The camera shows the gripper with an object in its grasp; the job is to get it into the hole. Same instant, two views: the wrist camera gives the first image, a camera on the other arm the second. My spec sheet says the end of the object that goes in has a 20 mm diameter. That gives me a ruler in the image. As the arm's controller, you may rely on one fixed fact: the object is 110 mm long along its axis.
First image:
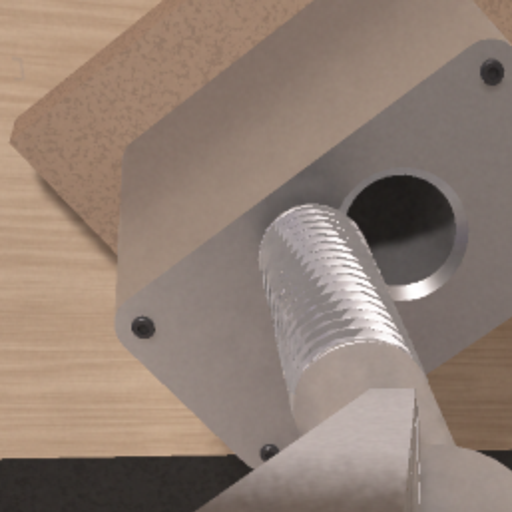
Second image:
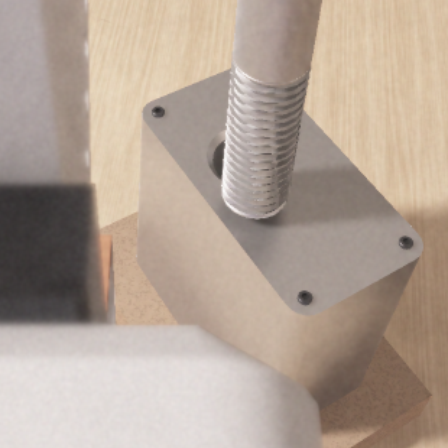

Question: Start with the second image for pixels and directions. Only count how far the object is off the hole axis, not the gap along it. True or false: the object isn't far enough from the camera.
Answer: True
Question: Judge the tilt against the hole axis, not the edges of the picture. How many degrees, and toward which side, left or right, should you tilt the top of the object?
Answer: 2 degrees, right
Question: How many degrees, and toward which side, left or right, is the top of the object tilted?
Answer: 2 degrees, left
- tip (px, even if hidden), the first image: (313, 257)
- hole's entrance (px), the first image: (402, 236)
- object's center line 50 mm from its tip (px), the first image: (358, 390)
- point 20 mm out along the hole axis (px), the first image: (422, 284)
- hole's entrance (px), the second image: (248, 157)
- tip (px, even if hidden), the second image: (254, 193)
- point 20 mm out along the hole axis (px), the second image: (255, 113)
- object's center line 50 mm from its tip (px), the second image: (270, 68)
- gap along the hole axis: 4.2 mm
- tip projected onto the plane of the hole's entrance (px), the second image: (252, 201)
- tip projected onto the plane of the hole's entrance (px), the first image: (311, 247)
